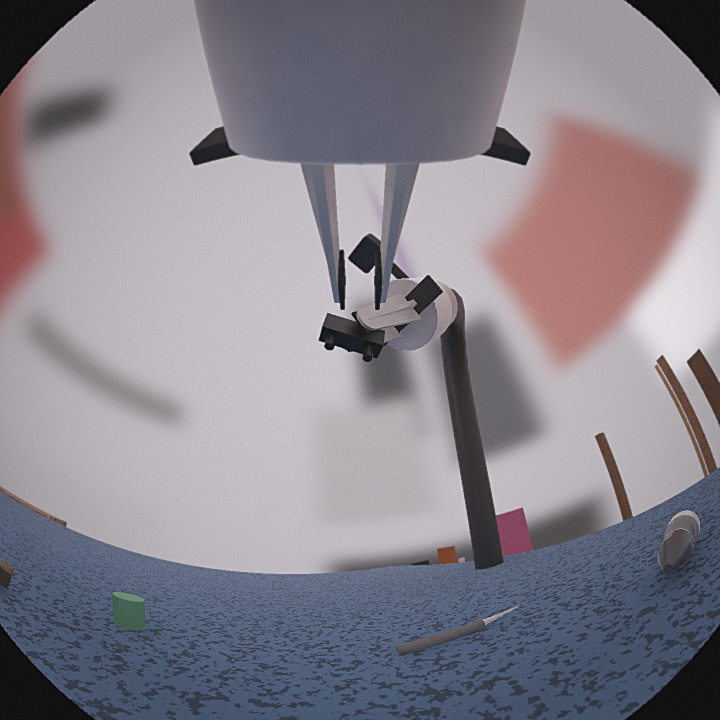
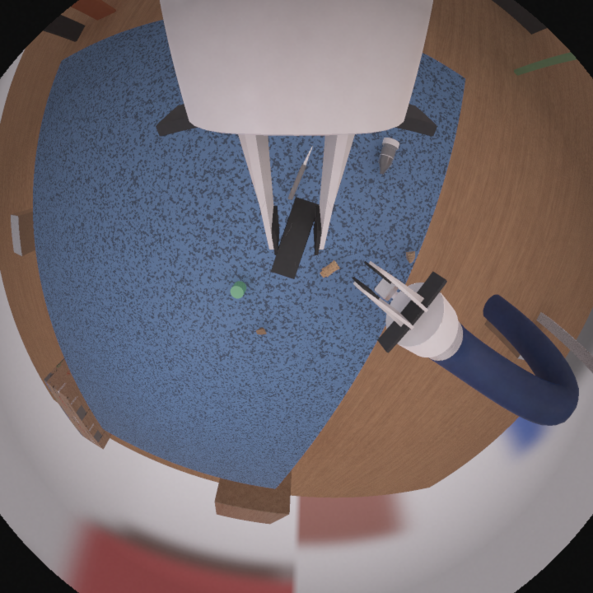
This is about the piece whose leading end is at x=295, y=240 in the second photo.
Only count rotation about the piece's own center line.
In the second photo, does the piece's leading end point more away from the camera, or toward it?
away
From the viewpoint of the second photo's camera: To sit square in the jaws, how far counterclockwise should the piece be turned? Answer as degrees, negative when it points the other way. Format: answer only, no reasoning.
18
